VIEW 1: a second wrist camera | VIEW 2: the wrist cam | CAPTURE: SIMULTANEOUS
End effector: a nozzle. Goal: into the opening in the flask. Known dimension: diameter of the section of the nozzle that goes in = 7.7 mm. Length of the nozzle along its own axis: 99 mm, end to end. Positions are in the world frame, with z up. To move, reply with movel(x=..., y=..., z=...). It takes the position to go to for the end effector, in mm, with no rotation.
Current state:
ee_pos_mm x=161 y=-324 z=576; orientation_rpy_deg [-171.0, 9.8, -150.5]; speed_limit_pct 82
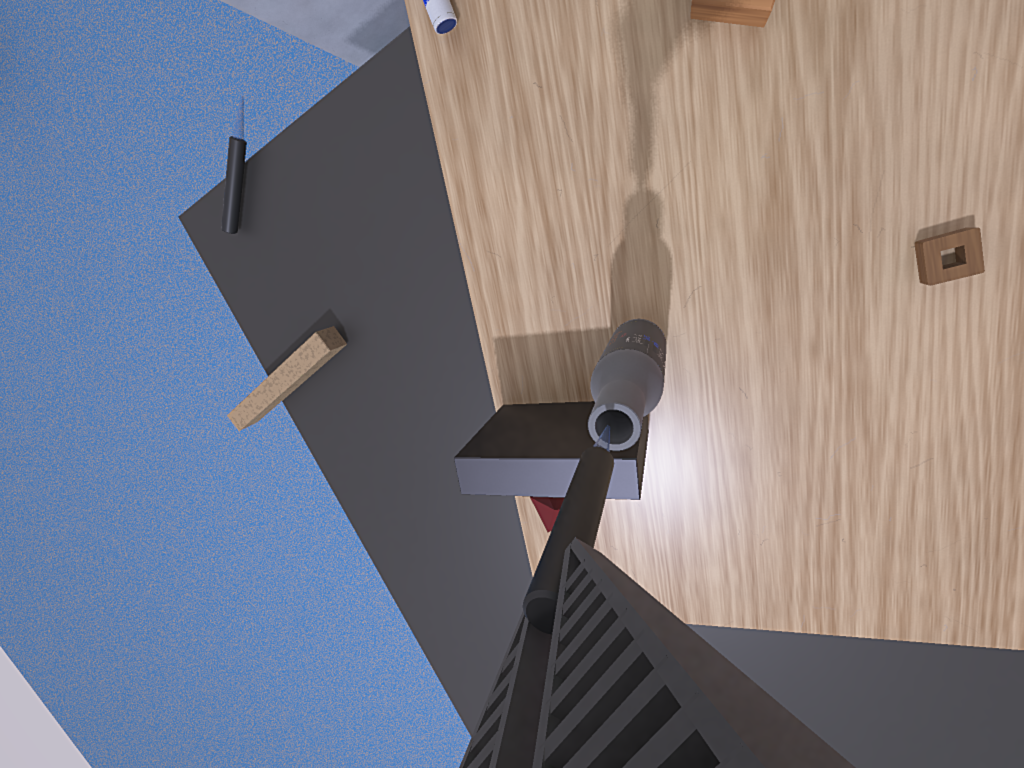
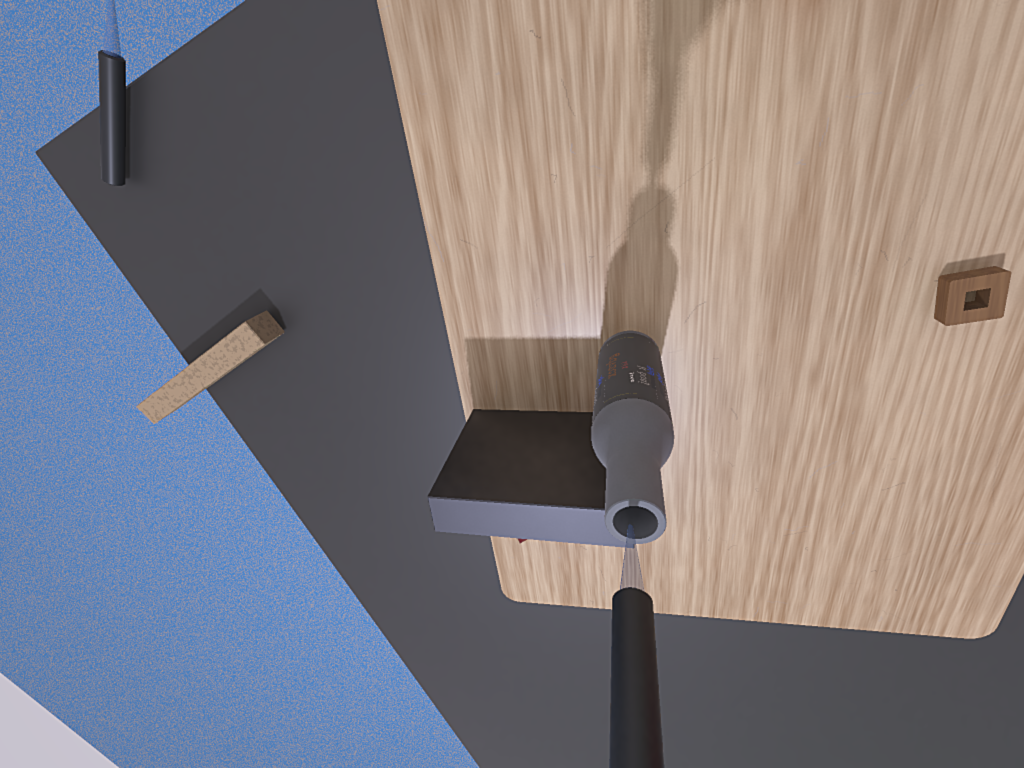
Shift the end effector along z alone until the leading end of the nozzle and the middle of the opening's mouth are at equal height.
movel(x=161, y=-324, z=573)
